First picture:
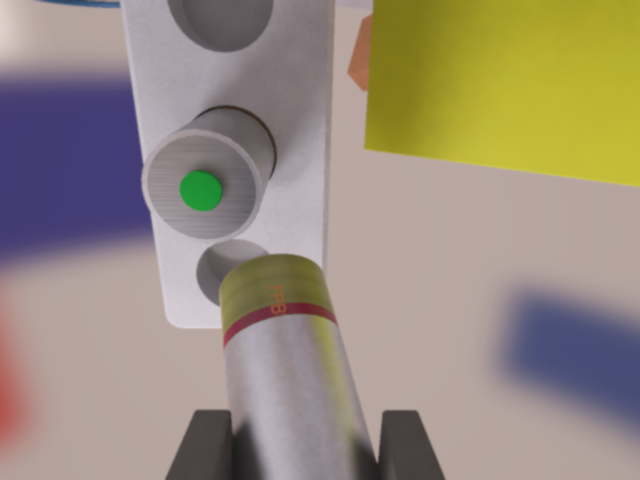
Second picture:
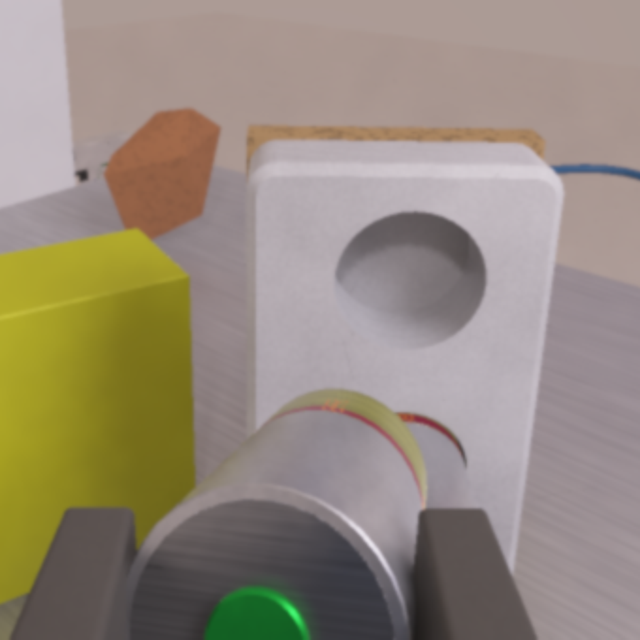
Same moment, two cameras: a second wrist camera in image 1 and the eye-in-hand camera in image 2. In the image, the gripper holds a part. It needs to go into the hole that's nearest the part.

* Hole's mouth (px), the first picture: [237, 276]
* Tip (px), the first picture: [273, 287]
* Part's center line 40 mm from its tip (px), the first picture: [303, 459]
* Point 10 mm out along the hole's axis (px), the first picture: [232, 292]
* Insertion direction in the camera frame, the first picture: [-0.02, -0.41, 0.91]
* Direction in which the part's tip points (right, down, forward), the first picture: [-0.21, -0.72, 0.66]
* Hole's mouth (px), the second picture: [410, 282]
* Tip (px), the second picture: [337, 478]
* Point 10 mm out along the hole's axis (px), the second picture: [419, 309]
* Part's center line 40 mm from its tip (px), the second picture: [282, 591]
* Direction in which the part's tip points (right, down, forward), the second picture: [0.18, 0.07, 0.98]
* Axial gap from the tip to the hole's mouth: 33 mm
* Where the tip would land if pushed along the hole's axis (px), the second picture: [325, 357]
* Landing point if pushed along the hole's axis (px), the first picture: [281, 234]
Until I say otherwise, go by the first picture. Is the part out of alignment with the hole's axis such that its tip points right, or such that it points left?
Left
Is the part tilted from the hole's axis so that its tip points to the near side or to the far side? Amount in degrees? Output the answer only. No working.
Near side, 20°
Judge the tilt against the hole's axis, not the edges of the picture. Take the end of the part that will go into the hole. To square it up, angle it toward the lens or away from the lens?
Away from the lens
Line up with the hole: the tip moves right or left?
Left
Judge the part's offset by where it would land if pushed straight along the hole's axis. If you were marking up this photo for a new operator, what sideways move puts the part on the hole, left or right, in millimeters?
Left, 10 mm
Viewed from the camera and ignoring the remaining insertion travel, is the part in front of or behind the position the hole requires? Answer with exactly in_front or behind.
in_front
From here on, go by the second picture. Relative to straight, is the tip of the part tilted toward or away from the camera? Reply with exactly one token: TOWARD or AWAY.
AWAY
